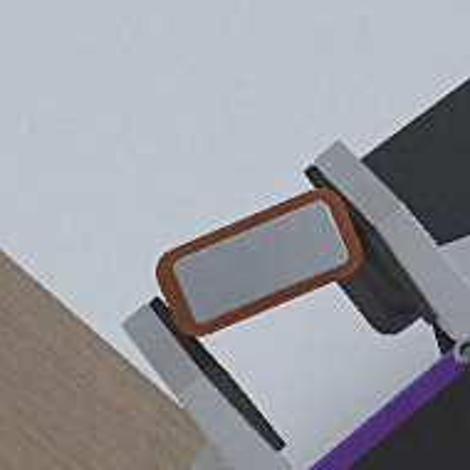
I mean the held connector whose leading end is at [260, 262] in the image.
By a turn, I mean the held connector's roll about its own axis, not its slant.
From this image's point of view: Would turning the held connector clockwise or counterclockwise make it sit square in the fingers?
counterclockwise
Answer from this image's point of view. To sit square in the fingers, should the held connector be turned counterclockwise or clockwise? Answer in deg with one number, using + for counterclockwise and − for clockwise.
17
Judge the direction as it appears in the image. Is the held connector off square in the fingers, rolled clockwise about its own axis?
yes
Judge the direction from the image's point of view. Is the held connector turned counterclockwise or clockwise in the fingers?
clockwise
